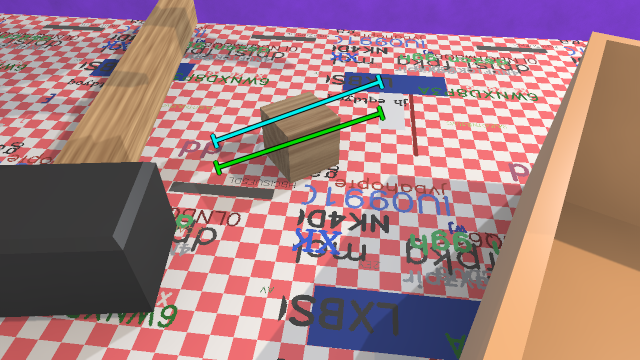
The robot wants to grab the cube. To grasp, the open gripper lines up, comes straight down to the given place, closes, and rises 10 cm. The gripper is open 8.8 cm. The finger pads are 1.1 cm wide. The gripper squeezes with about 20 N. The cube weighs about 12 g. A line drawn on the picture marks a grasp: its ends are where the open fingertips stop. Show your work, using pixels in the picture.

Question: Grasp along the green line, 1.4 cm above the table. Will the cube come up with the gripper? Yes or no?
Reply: Open fingertips: [217, 167] and [380, 113]
Way in: clear.
The fingers overlap it by 1.3 cm from their tips.
Width at the pads: 2.7 cm
Once gripped, the pads press on it head-on.
Weight: about 12 g
Center of mass: [300, 136], 0.3 cm horizontally from the middle of where it's gripped
The pads can hold that.
Answer: Yes
